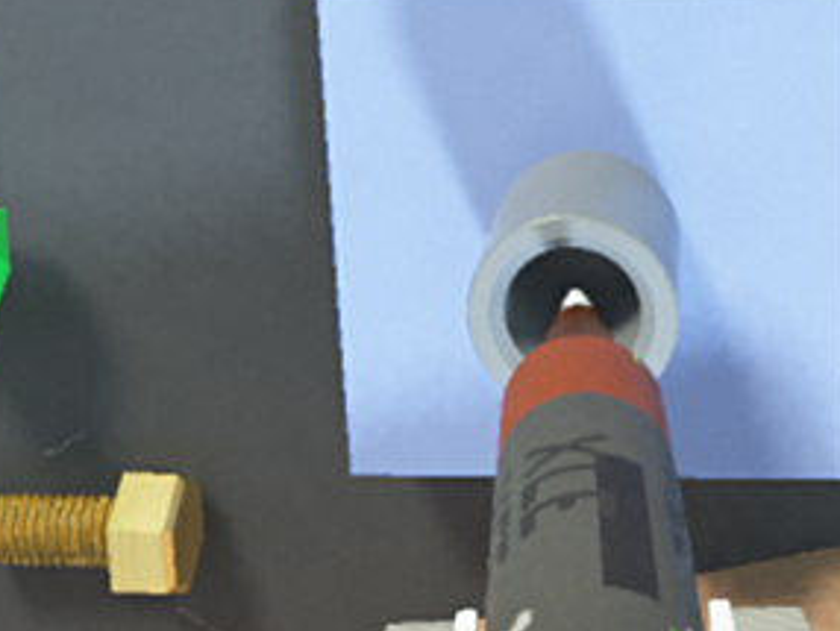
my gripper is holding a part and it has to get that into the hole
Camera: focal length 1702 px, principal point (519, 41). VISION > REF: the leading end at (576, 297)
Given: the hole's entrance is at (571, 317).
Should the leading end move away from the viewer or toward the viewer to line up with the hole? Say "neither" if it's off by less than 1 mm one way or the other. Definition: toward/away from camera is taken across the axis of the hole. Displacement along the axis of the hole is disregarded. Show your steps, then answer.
Leading end at (576, 297), hole at (571, 317)
Gap along the axis ≈ 0.2 mm
Pushed straight in, it lands at (576, 296)
Its miss has a component of 21.1 px toward the viewer
Scale that way ≈ 7.2 px/mm
Offset = 21.1 / 7.2 = 2.9 mm
Final answer: Away

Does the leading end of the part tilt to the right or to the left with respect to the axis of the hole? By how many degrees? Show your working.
Leading end at (576, 297)
50 mm back along its center line: (584, 452)
If it were straight, that would be at (539, 478)
The difference has a component of 38.7 px to the right
At about 9.94 px/mm, that's 38.7 / 9.94 = 3.9 mm
Its back end leans asin(3.9 / 50) = 4° that way, so its leading end points to the left
Final answer: 4 degrees left

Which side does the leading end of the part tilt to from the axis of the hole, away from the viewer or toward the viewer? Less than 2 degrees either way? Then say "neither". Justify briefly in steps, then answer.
If it were straight, the part would be seen about 22° from end-on
It's seen about 18° from end-on
Its back end leans 22 - 18 = 4° toward the viewer, so its leading end points away from the viewer
Final answer: Away

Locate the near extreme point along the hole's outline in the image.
(584, 252)

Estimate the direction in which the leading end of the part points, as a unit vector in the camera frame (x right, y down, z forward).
[0.02, -0.16, 0.99]

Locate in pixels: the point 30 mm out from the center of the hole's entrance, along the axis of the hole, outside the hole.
(551, 417)

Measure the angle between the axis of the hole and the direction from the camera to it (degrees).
22
